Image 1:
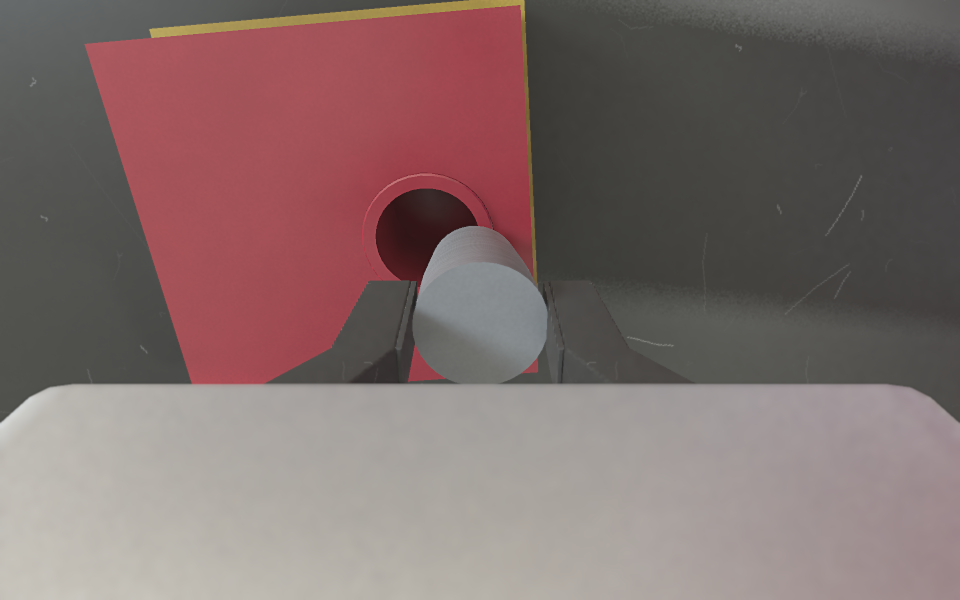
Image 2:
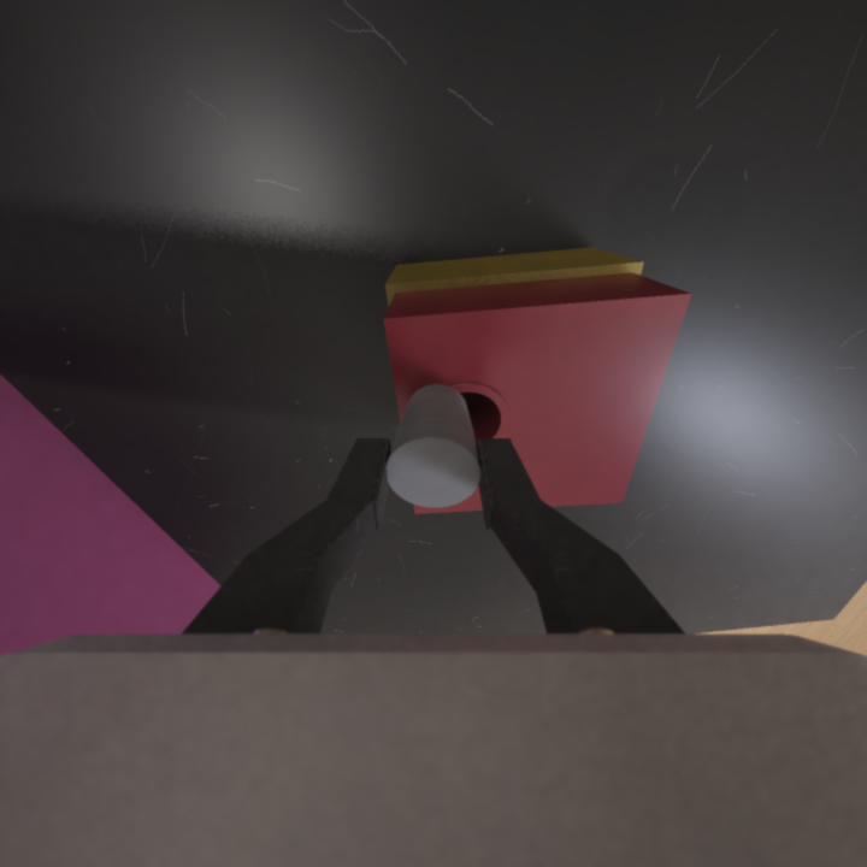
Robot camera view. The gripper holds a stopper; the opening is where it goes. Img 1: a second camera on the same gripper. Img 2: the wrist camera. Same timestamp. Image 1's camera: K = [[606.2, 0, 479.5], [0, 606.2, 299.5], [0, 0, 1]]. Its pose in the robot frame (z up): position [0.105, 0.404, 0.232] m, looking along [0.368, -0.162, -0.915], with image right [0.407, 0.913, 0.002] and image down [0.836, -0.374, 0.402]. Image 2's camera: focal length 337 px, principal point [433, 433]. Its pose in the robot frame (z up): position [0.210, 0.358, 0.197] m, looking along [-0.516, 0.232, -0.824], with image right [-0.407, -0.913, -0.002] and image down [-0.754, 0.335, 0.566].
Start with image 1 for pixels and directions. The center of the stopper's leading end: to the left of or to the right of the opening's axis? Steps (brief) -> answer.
Leading end at [474, 268], opening at [427, 239]
Gap along the axis ≈ 2.4 mm
Pushed straight in, it lands at [474, 264]
Its miss has a component of 49.2 px to the right
Scale that way ≈ 4.06 px/mm
Offset = 49.2 / 4.06 = 12.1 mm
Answer: right

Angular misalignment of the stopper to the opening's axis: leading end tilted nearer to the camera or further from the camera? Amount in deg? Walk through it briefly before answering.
Leading end at [474, 268]
30 mm back along its center line: [479, 317]
If it were straight, that would be at [473, 321]
The difference has a component of 4.0 px nearer to the camera
At about 4.53 px/mm, that's 4.0 / 4.53 = 0.9 mm
Its rear end leans asin(0.9 / 30) = 2° that way, so its leading end points further from the camera
Answer: further, 2°

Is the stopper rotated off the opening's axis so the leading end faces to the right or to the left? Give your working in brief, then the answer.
Leading end at [474, 268]
30 mm back along its center line: [479, 317]
If it were straight, that would be at [473, 321]
The difference has a component of 5.7 px to the right
At about 5.0 px/mm, that's 5.7 / 5.0 = 1.1 mm
Its rear end leans asin(1.1 / 30) = 2° that way, so its leading end points to the left
Answer: left

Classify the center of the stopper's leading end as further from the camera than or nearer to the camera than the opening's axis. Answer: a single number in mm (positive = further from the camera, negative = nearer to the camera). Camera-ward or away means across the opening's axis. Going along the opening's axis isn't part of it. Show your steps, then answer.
Image 1: leading end at [474, 268], opening at [427, 239]
Image 2: leading end at [437, 410], opening at [467, 422]
Let g be the gap along the axis, d the offset away from image 1's camera, and s the offset to the right in image 1
s ≈ 12.1 mm
In image 1 it looks 3.9 mm out along the axis: 0.32 g + 0.94 d - 0.12 s = 3.9
In image 2 it looks -5.7 mm out along the axis: 0.54 g - 0.8 d - 0.26 s = -5.7
Solving: g = 2.5 mm, d = 4.9 mm
Answer: +4.9
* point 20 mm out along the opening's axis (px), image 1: [420, 269]
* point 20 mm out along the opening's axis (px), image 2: [472, 454]
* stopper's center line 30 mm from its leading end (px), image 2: [433, 465]
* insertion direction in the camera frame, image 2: [0.00, -0.57, 0.82]
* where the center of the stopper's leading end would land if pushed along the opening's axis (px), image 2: [437, 407]
